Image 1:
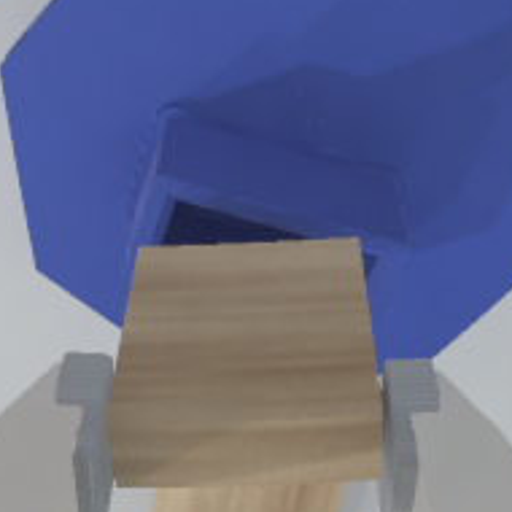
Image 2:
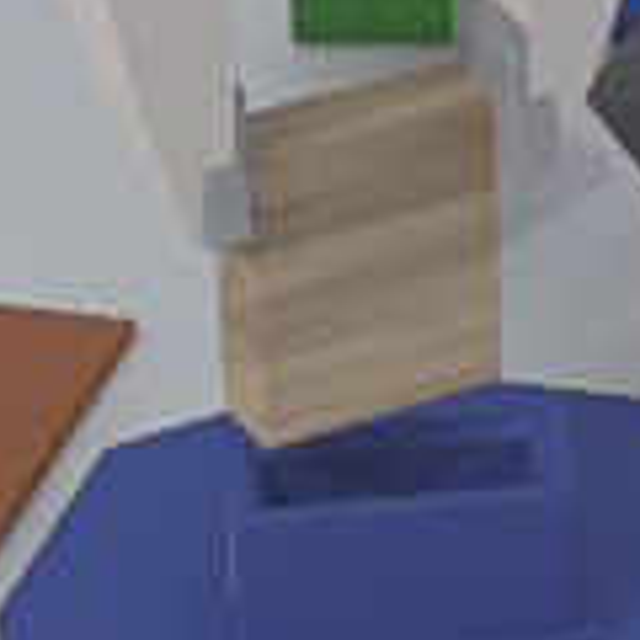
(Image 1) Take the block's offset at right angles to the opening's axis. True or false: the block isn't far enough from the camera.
True

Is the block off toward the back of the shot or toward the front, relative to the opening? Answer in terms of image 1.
Toward the front

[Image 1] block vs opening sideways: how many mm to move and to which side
3 mm, right

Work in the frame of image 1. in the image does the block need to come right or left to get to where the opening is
right

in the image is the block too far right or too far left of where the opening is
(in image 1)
too far left

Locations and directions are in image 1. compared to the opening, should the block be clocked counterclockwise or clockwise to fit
clockwise

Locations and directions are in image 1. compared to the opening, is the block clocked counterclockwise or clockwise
counterclockwise

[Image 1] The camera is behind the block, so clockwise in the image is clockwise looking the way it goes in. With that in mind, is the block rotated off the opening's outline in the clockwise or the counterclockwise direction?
It's rotated off in the counterclockwise direction.

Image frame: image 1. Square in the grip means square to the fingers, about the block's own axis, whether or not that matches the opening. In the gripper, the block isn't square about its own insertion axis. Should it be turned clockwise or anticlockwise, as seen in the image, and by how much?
clockwise, 5°

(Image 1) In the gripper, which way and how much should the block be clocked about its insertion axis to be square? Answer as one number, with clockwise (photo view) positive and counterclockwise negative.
5°
